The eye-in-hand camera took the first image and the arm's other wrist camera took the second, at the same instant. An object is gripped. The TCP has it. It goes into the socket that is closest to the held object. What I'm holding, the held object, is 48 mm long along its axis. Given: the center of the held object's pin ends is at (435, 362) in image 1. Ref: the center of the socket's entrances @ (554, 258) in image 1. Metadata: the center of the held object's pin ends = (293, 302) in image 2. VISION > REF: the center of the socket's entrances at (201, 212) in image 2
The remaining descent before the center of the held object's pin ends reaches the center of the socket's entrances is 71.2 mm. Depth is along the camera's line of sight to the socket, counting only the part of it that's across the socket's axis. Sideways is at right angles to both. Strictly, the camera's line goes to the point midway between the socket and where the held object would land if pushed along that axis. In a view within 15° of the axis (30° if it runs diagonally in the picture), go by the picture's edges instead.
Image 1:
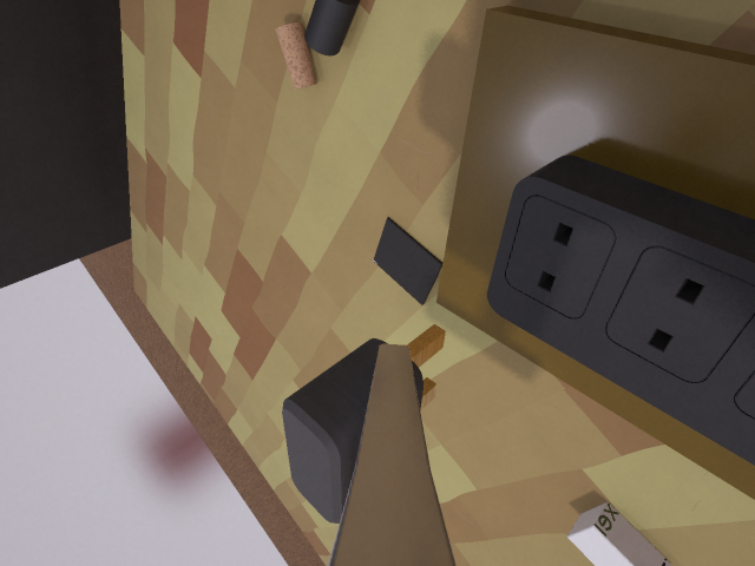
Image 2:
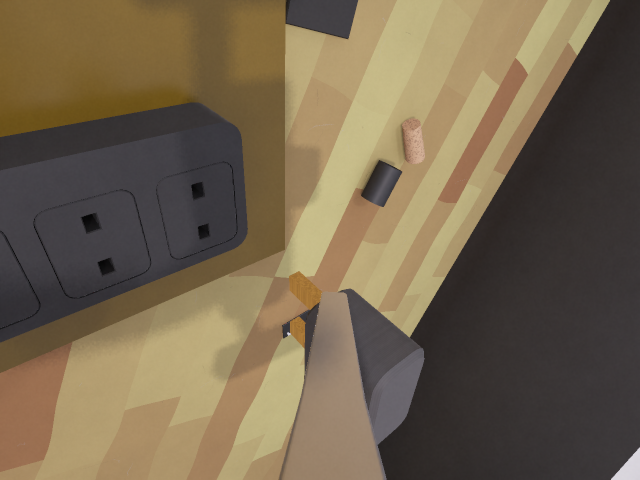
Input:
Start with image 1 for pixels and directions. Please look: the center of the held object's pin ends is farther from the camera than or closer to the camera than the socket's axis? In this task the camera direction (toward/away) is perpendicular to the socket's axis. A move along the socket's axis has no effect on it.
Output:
farther
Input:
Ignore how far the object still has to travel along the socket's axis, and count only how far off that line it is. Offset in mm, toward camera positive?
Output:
-1.7 mm
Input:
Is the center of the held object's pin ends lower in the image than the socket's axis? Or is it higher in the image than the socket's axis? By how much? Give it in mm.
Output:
0.6 mm lower
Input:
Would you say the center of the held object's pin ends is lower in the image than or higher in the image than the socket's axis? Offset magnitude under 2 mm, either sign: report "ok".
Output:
ok
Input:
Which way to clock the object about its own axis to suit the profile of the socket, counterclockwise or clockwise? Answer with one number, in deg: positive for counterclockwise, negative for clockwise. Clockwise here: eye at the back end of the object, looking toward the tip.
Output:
-1.4
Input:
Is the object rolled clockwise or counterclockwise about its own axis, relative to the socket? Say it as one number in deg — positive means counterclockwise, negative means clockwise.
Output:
1.4
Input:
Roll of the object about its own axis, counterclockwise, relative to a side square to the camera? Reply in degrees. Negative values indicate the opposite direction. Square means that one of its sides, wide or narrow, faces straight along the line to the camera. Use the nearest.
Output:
26.3
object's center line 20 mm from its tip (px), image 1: (388, 401)
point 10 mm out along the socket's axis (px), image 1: (541, 270)
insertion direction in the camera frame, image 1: [0.69, -0.43, 0.58]
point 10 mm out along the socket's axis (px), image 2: (211, 222)
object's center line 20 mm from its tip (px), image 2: (330, 340)
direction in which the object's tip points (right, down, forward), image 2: [-0.63, -0.50, 0.60]
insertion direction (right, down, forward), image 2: [-0.62, -0.50, 0.60]
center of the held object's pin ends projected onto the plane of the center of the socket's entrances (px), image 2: (201, 208)
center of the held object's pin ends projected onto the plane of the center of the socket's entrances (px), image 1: (552, 262)
